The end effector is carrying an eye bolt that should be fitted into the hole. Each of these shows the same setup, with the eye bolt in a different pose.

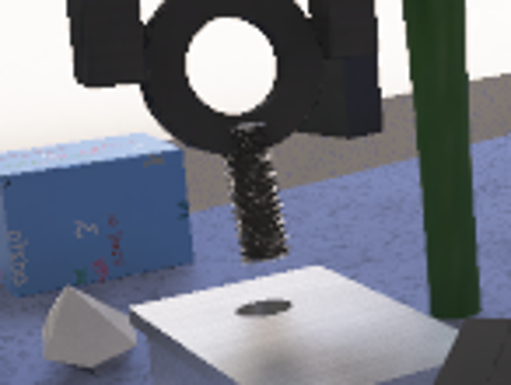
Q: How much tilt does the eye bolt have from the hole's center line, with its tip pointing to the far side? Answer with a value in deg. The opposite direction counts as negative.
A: -6.7
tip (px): (265, 258)
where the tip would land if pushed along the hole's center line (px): (270, 308)

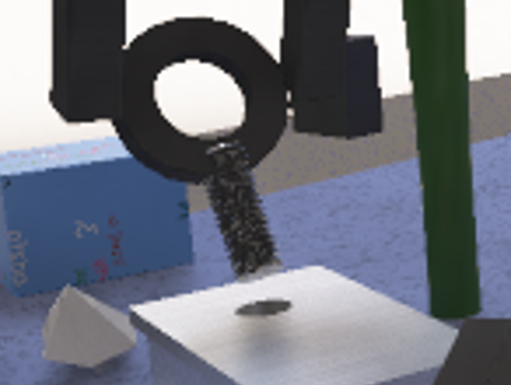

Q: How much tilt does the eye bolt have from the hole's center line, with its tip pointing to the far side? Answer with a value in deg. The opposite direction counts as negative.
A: -24.9
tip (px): (261, 275)
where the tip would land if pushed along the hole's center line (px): (264, 305)

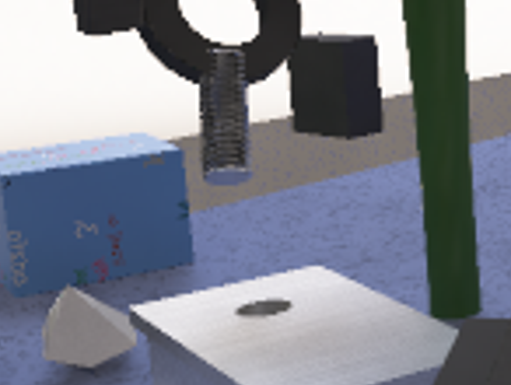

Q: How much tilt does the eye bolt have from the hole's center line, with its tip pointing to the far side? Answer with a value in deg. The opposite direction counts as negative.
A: -31.9
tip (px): (227, 177)
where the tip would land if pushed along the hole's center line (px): (238, 292)

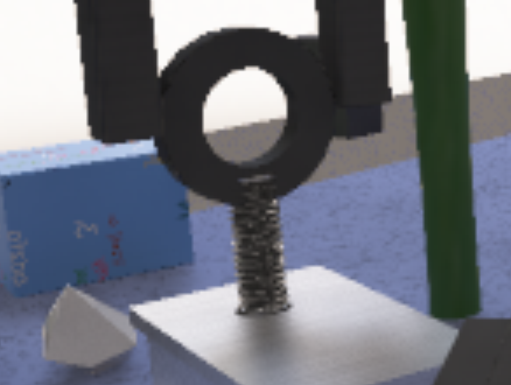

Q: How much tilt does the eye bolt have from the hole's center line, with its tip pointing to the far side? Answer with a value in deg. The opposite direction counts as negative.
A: 0.0
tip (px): (264, 306)
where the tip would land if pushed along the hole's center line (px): (264, 308)

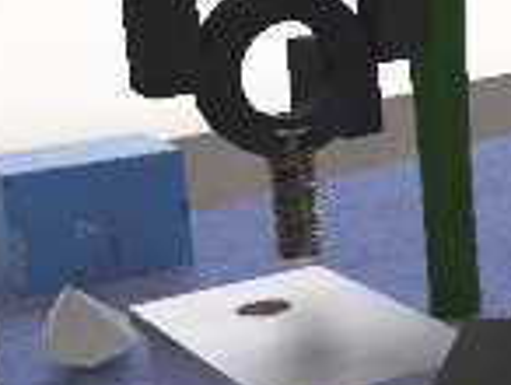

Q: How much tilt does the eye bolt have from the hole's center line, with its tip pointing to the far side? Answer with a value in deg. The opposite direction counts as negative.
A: 5.3
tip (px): (298, 254)
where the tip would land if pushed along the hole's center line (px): (302, 298)
